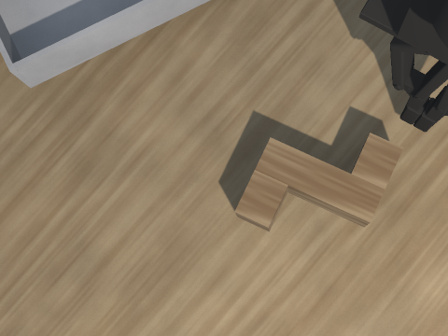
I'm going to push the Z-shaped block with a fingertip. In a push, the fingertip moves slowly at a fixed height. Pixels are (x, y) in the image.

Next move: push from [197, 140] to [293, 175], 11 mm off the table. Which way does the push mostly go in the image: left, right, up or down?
right

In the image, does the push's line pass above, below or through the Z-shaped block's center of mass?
Through it

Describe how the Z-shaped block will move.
It slides along with almost no turn.
